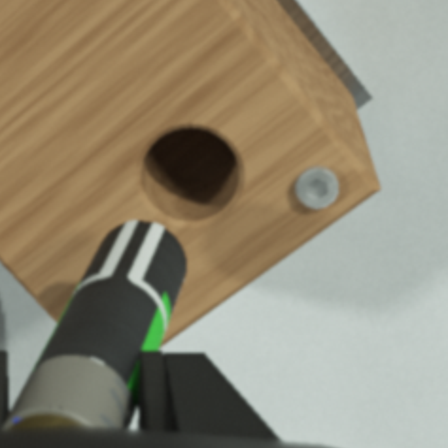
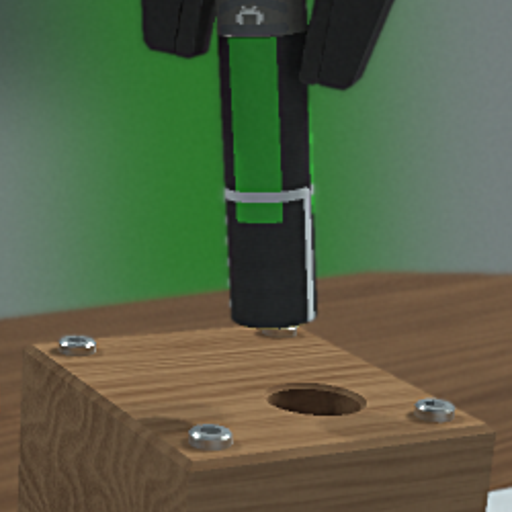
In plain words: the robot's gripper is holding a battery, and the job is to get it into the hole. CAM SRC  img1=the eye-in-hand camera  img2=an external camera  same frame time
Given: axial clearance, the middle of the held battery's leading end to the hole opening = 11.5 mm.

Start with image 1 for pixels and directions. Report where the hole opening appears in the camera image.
(189,176)
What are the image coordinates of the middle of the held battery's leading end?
(142,261)
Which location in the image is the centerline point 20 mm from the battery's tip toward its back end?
(107,338)
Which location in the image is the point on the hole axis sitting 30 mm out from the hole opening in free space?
(180,271)
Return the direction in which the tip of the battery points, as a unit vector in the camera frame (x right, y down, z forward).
[0.22, -0.44, 0.87]
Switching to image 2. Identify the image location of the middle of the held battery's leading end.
(274,318)
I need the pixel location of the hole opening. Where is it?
(314,398)
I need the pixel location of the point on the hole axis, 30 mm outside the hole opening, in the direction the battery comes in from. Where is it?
(335,162)
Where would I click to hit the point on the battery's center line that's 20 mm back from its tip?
(267,153)
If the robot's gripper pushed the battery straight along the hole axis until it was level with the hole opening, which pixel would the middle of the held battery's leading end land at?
(266,409)
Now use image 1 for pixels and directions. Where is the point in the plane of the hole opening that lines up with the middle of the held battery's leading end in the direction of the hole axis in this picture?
(148,226)
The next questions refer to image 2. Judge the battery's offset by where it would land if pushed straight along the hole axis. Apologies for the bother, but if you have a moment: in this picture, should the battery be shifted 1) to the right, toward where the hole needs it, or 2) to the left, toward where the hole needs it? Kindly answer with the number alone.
1
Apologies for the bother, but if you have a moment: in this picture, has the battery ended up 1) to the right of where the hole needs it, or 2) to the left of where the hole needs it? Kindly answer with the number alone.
2
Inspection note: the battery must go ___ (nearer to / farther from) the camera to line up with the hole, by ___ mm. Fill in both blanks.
Farther from, 6 mm
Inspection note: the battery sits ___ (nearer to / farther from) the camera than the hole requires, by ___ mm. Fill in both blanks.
Nearer to, 6 mm
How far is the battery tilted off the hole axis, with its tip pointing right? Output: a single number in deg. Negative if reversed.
6.6
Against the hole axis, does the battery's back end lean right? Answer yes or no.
No
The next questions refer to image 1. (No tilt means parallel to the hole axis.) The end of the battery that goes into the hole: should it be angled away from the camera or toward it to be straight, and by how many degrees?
Away from the camera, 2.1°
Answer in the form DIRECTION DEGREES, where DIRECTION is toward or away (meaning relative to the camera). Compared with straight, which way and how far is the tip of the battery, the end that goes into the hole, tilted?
toward 2.1
